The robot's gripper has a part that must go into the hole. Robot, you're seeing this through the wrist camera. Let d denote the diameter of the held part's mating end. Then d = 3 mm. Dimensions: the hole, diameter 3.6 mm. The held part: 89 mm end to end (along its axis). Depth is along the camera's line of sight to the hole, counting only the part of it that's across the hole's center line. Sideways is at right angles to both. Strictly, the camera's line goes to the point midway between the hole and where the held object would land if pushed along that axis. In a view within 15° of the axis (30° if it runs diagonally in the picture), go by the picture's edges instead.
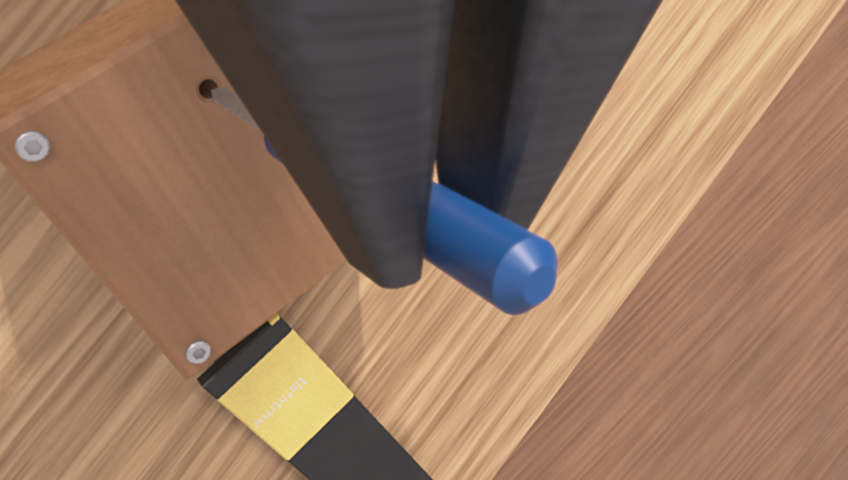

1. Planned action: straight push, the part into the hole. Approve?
Yes. It's lined up and straight, so guide it straight in.
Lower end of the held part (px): [212, 90]
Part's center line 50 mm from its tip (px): [341, 167]
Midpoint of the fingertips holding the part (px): [433, 259]
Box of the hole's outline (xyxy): [199, 79, 219, 99]
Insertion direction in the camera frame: [-0.54, -0.34, 0.77]
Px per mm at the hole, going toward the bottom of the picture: 5.5
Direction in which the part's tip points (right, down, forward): [-0.54, -0.35, 0.76]
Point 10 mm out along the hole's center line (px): [228, 100]
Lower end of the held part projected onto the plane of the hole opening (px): [209, 89]
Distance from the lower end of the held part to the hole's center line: 0.1 mm
